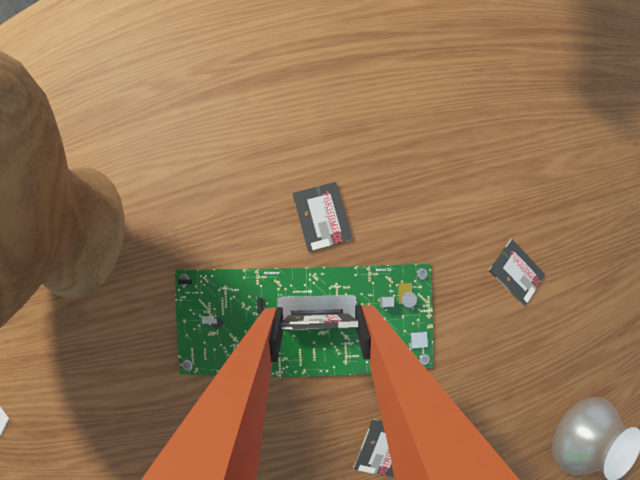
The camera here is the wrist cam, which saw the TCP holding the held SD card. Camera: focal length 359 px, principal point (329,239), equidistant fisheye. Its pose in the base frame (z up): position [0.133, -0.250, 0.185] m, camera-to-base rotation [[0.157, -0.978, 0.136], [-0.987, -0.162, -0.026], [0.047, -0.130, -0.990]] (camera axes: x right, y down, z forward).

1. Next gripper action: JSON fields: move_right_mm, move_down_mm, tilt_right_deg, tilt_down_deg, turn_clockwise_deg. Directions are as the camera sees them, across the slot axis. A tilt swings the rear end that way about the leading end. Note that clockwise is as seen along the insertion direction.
{"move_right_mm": -0.1, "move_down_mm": 0.0, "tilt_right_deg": 0, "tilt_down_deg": 0, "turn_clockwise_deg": 0}

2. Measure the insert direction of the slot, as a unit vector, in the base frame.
[0.00, 0.00, -1.00]

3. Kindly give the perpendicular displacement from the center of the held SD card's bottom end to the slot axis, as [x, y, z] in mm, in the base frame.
[0.0, 0.1, 0.0]
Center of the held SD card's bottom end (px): (318,317)
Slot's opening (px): (317,312)
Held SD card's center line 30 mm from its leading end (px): (319,324)
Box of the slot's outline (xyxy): [290, 308, 343, 315]
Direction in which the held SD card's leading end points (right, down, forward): [-0.05, 0.13, 0.99]
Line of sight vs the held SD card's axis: 5°
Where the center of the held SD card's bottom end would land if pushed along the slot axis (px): (317,312)
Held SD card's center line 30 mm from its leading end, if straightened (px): (319,325)
